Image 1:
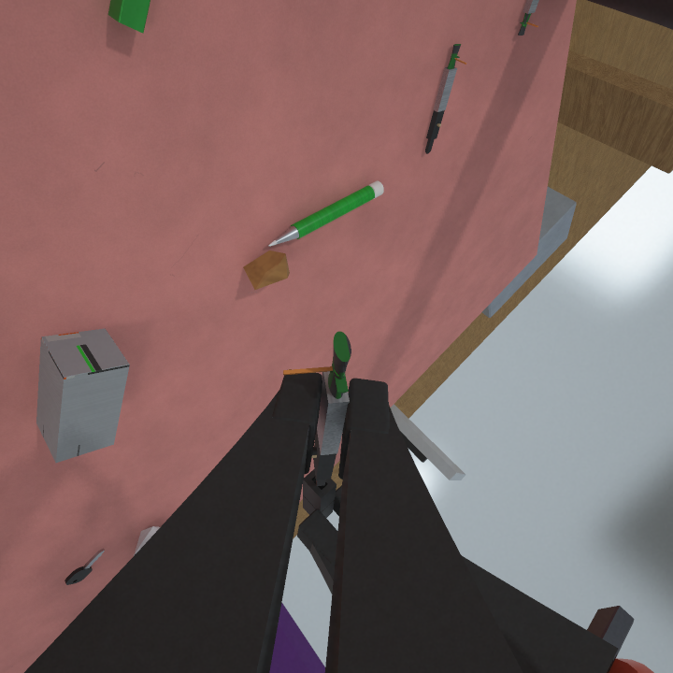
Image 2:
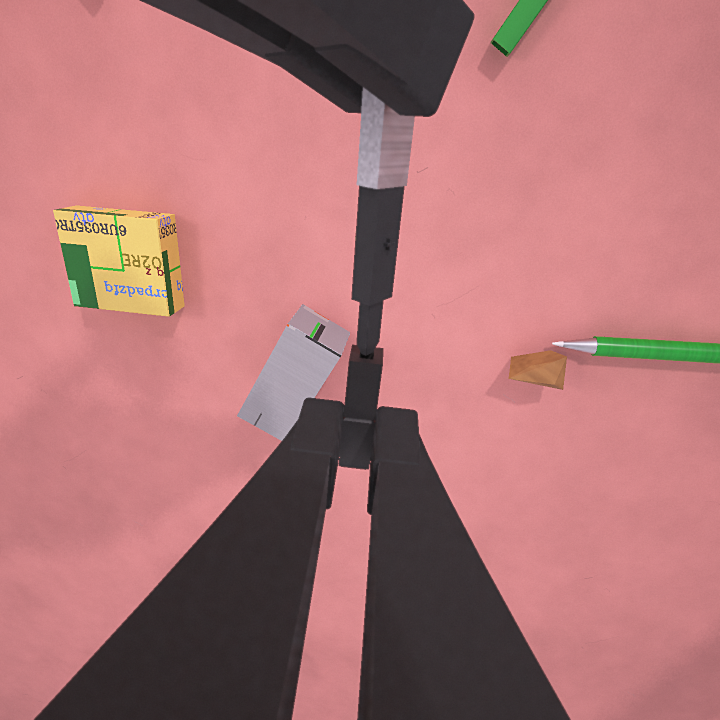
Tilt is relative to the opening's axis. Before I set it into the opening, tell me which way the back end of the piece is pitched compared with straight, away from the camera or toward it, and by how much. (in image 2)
Toward the camera by 4°
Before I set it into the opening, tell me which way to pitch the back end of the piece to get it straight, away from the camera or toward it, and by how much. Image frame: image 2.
Away from the camera by 4°
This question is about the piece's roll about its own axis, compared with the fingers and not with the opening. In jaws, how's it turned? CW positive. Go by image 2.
-15°
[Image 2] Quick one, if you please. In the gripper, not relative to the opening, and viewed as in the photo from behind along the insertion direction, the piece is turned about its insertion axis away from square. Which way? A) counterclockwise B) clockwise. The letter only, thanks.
A
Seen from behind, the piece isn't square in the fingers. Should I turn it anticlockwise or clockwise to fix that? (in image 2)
clockwise
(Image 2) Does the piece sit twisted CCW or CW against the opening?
It sits twisted 35° CW.
